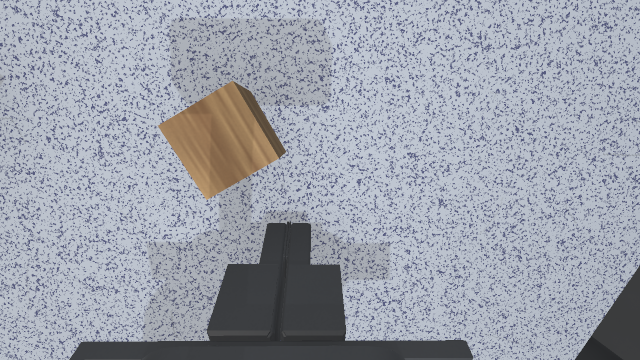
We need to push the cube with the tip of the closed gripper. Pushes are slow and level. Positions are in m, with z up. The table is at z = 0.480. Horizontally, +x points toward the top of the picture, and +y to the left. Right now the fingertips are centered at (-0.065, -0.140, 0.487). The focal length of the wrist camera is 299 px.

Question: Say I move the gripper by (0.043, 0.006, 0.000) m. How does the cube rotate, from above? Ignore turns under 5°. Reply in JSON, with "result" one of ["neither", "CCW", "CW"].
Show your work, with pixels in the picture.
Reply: The push goes from (289, 241) to (273, 147).
In the picture, it goes mostly up.
The center of mass is at (230, 140). Projected to the push's height, it's at (235, 139).
The push's line passes right of the center of mass.
Pushing up, right of the center of mass, turns it counterclockwise.
Answer: {"result": "CCW"}
